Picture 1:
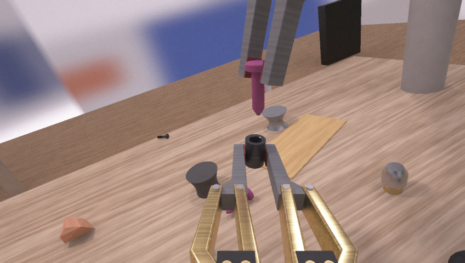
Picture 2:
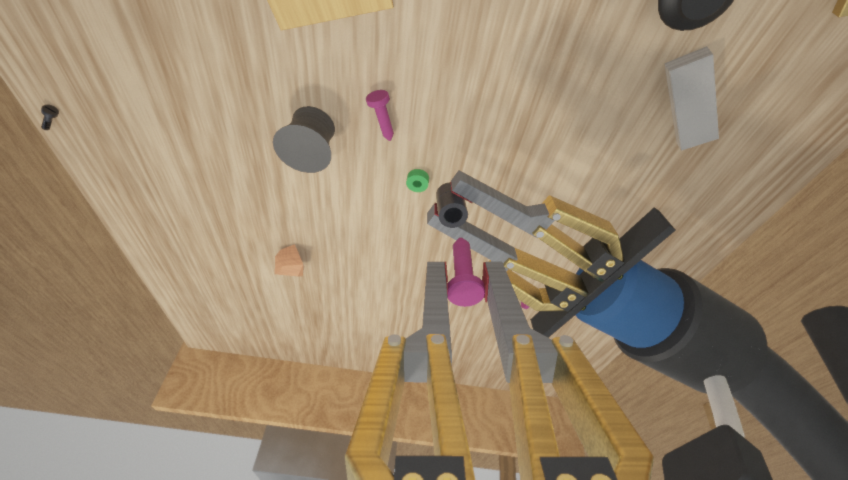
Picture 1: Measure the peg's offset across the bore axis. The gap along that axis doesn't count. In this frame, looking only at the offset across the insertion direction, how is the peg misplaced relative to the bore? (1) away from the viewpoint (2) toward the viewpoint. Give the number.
2

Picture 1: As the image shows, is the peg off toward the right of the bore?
Yes

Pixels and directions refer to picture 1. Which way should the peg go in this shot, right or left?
It should go left.

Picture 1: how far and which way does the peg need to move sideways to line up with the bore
1.2 mm left

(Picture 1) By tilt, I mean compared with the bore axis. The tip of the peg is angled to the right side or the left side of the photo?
It is angled to the right side.

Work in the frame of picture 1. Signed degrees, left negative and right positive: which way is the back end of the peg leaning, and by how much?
-4°
